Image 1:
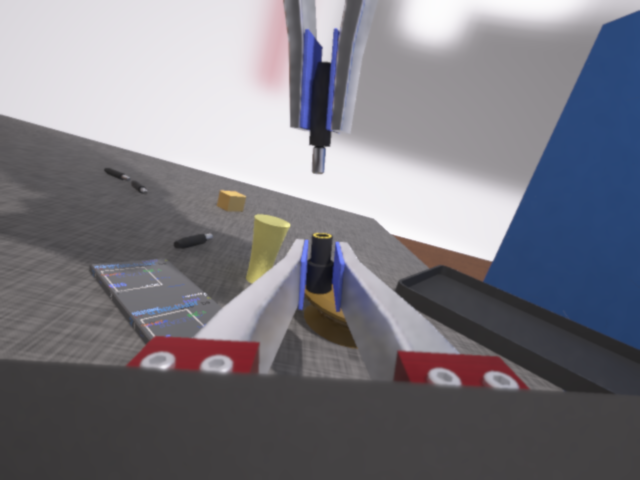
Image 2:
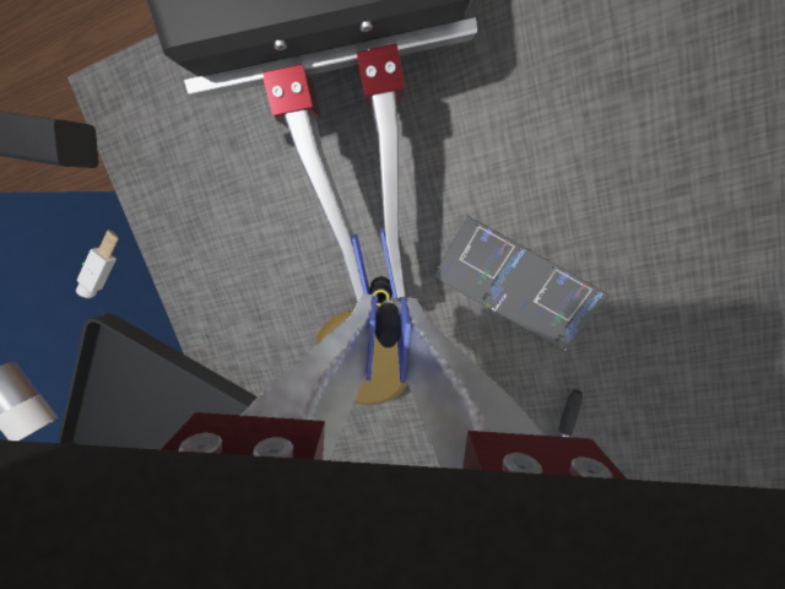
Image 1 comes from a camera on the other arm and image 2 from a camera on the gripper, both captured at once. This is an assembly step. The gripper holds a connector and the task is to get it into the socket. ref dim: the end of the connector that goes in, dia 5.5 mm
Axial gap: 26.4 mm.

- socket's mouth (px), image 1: (322, 235)
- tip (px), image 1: (317, 174)
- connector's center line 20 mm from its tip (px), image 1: (321, 122)
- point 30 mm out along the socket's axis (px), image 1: (327, 165)
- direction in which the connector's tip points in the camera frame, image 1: [-0.07, 0.96, 0.27]
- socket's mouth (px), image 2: (380, 297)
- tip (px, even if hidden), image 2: (387, 306)
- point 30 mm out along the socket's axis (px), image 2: (379, 314)
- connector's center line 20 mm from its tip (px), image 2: (388, 320)
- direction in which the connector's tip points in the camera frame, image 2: [-0.01, -0.22, 0.97]
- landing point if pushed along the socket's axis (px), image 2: (387, 292)
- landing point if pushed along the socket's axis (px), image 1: (313, 236)
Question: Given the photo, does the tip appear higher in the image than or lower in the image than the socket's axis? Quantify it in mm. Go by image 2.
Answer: higher, 2.8 mm
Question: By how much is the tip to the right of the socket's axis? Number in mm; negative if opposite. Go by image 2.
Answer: 3.3
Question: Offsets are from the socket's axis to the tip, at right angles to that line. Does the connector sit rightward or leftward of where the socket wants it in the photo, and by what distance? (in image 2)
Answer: Rightward, 3.3 mm
